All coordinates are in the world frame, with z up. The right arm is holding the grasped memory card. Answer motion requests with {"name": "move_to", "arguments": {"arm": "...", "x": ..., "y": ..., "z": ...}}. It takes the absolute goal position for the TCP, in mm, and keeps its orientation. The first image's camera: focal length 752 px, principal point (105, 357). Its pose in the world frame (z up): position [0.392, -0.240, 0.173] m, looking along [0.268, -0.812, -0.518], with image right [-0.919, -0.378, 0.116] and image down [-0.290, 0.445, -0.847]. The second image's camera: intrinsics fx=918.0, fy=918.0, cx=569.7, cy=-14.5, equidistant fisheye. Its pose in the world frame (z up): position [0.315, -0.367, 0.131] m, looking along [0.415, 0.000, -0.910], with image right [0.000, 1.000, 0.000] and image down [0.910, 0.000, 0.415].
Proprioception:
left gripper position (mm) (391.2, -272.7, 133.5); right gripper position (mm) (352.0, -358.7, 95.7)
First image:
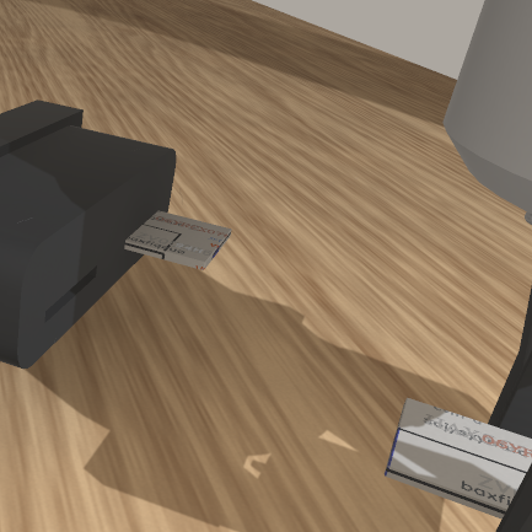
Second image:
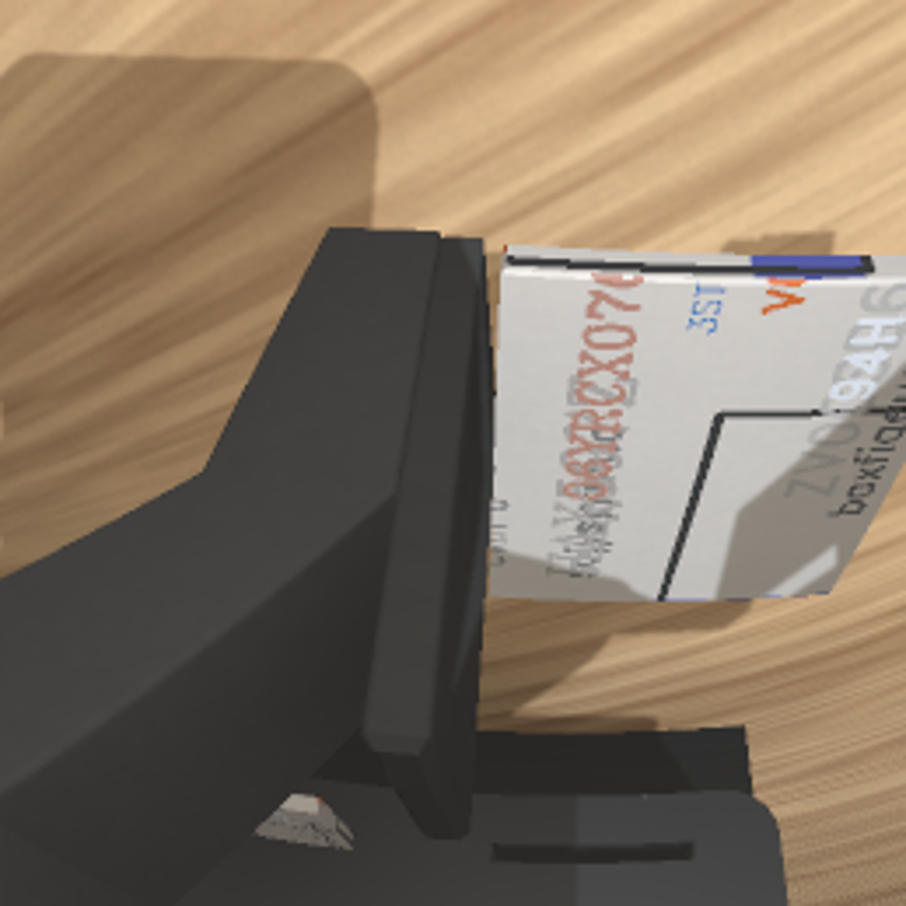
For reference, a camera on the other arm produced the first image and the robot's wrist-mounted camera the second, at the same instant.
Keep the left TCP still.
{"name": "move_to", "arguments": {"arm": "left", "x": 391.2, "y": -272.7, "z": 133.5}}
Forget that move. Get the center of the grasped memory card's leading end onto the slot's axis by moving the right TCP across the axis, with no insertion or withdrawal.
{"name": "move_to", "arguments": {"arm": "right", "x": 352.0, "y": -362.5, "z": 102.4}}
